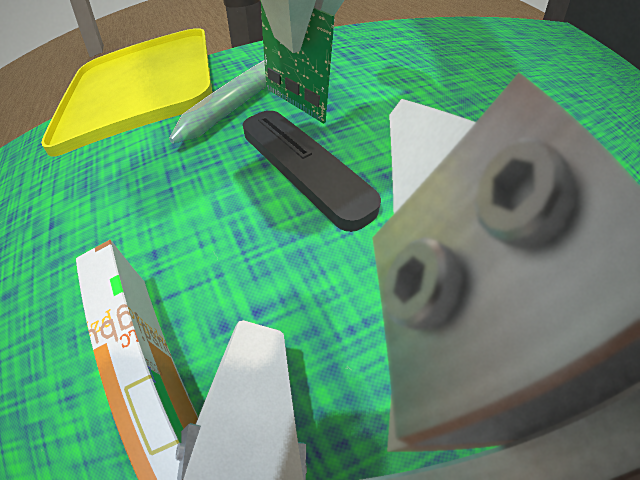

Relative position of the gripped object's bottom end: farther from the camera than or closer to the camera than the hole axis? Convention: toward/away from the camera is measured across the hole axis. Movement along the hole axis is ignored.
closer
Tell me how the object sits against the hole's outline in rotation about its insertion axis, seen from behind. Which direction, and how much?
Counterclockwise, 10 degrees
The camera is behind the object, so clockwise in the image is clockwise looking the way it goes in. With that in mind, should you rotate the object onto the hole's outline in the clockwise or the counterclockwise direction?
Rotate it in the clockwise direction.
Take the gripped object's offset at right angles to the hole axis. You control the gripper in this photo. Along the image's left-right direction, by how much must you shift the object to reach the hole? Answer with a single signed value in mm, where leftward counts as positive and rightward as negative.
+7.8 mm
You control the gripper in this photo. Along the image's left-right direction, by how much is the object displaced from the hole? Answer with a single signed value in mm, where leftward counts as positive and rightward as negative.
-7.8 mm
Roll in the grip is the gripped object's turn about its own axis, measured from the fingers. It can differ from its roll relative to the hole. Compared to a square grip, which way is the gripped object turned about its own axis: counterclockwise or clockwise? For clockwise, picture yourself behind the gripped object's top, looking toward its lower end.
counterclockwise
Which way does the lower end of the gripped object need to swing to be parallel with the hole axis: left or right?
right
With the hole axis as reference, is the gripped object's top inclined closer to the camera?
yes
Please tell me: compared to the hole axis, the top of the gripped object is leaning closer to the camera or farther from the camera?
closer
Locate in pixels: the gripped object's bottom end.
(294, 104)
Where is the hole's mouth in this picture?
(283, 134)
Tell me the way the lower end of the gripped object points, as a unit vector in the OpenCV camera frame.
[-0.05, 0.47, 0.88]
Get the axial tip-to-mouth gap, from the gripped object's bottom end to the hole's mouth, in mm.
22.9 mm
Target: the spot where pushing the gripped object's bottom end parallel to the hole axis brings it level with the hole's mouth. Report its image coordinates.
(296, 136)
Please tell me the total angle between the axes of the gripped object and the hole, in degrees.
7°
